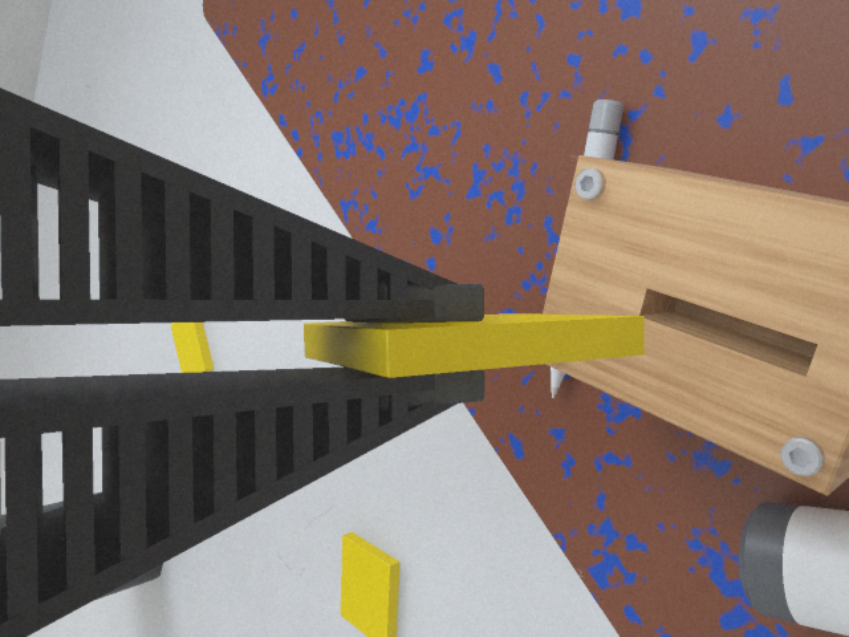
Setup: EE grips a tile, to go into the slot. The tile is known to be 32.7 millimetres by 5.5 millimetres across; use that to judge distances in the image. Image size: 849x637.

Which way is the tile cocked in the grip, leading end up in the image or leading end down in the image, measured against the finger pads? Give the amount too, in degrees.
2 degrees up

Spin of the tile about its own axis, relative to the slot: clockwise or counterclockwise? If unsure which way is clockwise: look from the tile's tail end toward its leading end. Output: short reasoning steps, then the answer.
Across its leading end, its midline runs from (569, 314) to (570, 348)
Matched to the slot, that would run from (573, 315) to (566, 346)
So it's rolled about 19° counterclockwise
Answer: counterclockwise

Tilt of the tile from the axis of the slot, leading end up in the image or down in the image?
down

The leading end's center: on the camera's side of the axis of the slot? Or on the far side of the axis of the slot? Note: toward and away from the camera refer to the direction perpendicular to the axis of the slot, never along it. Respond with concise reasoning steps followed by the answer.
Leading end at (570, 331), slot at (720, 329)
Gap along the axis ≈ 37.7 mm
Pushed straight in, it lands at (677, 312)
Its miss has a component of 38.0 px away from the camera
Scale that way ≈ 4.96 px/mm
Offset = 38.0 / 4.96 = 7.7 mm
Answer: far side

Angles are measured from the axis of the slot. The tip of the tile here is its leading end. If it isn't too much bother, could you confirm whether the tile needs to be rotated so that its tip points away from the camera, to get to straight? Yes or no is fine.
Yes

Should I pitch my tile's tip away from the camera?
Yes.

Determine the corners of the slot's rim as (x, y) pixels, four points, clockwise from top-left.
(646, 288), (817, 344), (806, 377), (639, 316)

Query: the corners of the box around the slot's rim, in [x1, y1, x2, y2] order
[639, 288, 817, 377]

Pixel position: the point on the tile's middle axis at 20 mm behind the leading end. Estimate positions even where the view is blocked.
(464, 338)

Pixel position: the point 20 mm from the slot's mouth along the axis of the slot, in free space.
(671, 340)

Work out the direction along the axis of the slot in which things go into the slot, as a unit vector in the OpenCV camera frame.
[0.72, -0.09, 0.68]

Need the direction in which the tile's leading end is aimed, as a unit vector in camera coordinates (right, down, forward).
[0.89, -0.04, 0.45]
